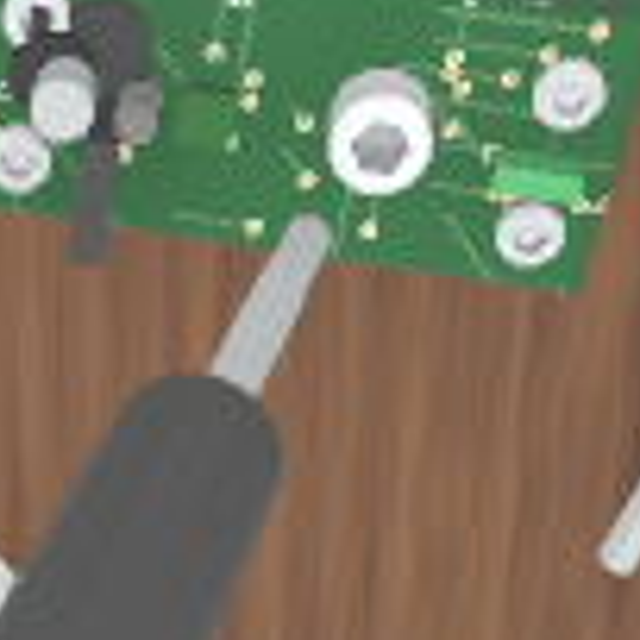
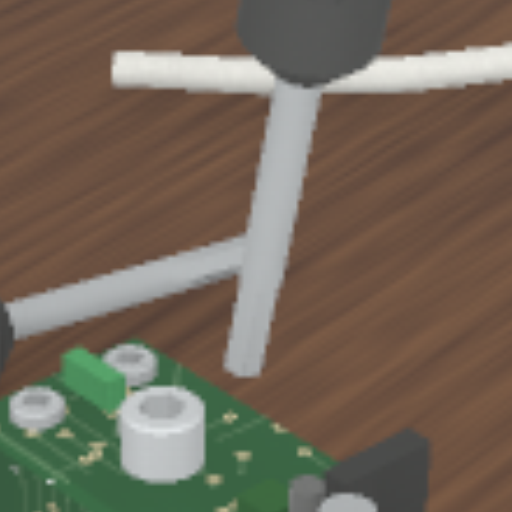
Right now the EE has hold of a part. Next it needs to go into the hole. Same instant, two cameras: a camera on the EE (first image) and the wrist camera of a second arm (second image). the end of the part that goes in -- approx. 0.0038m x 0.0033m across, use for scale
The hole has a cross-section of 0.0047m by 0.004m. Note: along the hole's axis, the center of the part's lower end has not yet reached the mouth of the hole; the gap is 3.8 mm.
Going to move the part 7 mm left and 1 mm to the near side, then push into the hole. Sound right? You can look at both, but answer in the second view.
Not yet. Tilt the part's rear end 8 degrees left and 9 degrees to the far side, pivoting on its tip. Twist it 10 degrees clockwise, as seen from its rear end. Then make that move, and slide it straight in.
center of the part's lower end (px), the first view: [308, 235]
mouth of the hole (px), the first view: [380, 148]
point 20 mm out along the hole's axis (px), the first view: [382, 269]
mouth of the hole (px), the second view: [162, 406]
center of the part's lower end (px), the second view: [243, 366]
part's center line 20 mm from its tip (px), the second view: [278, 185]
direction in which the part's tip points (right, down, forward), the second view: [-0.09, 0.62, 0.78]
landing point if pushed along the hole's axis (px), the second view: [242, 402]
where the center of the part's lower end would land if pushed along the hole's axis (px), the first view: [309, 213]
